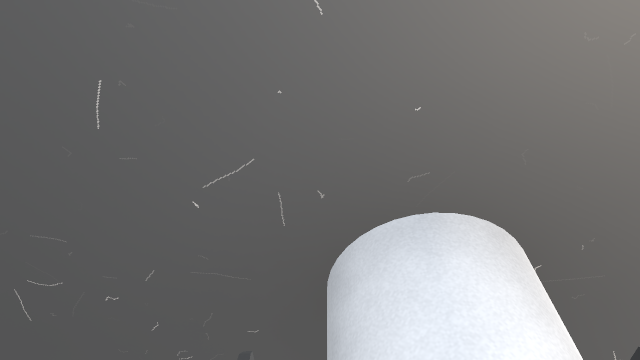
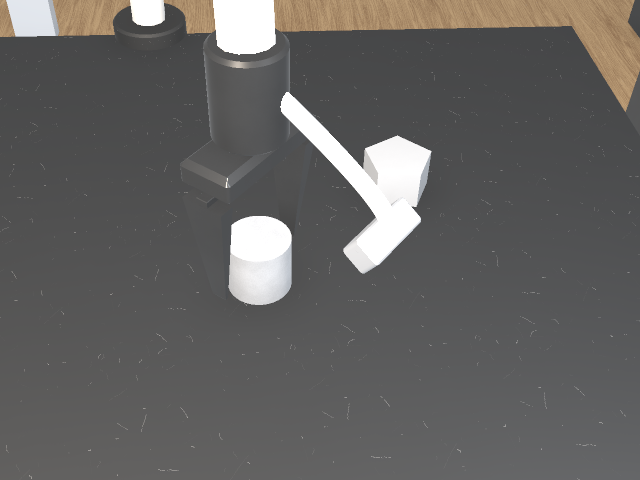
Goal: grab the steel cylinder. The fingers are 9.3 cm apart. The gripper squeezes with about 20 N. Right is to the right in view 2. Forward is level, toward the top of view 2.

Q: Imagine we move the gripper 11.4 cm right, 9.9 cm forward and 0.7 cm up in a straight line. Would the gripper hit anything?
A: Yes.
